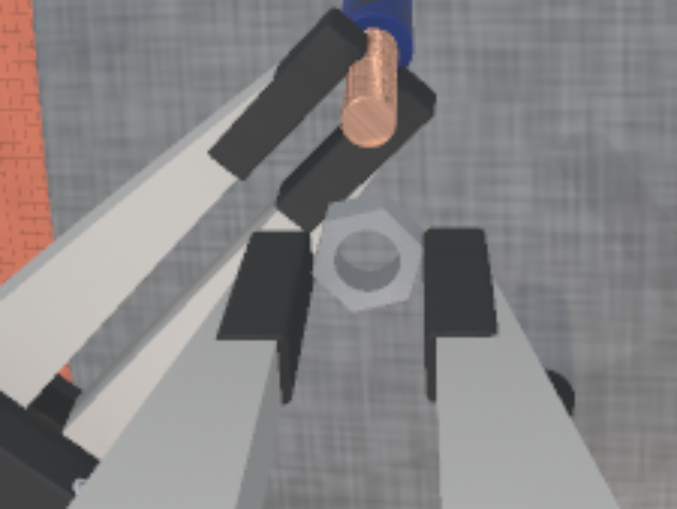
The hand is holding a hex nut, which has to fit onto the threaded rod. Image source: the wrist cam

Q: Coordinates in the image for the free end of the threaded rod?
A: (368, 122)

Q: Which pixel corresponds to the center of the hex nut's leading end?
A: (369, 241)

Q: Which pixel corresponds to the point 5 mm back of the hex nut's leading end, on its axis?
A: (368, 252)

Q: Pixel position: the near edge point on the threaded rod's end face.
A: (370, 97)

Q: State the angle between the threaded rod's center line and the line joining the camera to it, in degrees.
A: 23

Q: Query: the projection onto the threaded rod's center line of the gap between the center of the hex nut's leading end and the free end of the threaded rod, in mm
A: 18

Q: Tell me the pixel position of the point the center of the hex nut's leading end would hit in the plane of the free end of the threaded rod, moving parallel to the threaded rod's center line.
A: (371, 192)

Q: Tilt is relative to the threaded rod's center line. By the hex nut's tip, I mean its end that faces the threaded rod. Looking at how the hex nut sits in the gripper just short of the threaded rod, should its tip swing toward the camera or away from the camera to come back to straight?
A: Its tip should swing 6° toward the camera.

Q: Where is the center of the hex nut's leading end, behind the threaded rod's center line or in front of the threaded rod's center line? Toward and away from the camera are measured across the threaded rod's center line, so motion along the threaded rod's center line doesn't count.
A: behind

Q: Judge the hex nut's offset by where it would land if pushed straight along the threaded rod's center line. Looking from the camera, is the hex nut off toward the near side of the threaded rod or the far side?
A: Far side

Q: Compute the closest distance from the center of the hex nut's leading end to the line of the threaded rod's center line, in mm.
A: 13
